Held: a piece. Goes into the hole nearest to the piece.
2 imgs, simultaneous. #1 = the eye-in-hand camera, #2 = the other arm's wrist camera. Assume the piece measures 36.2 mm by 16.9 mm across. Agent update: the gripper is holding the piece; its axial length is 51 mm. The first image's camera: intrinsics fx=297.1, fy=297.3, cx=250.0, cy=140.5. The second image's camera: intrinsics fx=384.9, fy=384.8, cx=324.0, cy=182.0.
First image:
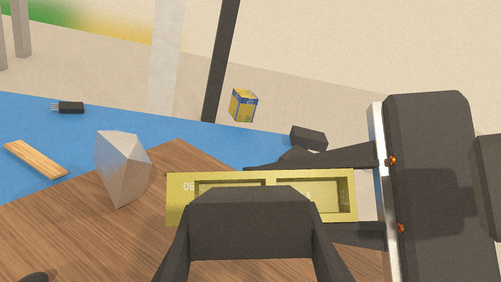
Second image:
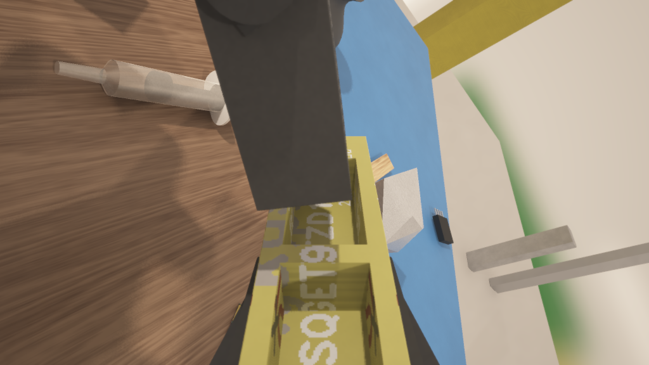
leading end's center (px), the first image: (251, 204)
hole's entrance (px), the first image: (230, 197)
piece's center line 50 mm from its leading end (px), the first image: (250, 229)
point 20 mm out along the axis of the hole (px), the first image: (227, 196)
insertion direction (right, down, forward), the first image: [0.00, 0.20, 0.98]
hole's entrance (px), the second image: (324, 194)
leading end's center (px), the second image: (308, 156)
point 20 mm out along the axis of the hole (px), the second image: (324, 125)
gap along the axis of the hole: 18.0 mm
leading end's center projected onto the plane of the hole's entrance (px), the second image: (310, 221)
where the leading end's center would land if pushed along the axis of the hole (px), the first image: (251, 203)
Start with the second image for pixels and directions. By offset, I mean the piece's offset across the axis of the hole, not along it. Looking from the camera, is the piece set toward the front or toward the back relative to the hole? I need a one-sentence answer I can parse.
It is set toward the front.
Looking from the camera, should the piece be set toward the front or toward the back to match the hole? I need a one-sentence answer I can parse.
It should be set toward the back.
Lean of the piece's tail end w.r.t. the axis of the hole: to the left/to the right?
left
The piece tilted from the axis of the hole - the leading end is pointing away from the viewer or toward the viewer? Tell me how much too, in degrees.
toward, 1.1 degrees
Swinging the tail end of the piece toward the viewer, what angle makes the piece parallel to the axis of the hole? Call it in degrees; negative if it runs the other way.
1.1
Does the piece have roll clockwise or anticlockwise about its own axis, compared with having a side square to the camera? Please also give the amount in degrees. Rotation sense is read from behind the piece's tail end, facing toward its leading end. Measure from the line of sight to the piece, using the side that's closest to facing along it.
clockwise, 7.2 degrees
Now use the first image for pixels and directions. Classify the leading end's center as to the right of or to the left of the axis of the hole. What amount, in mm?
right, 11.1 mm
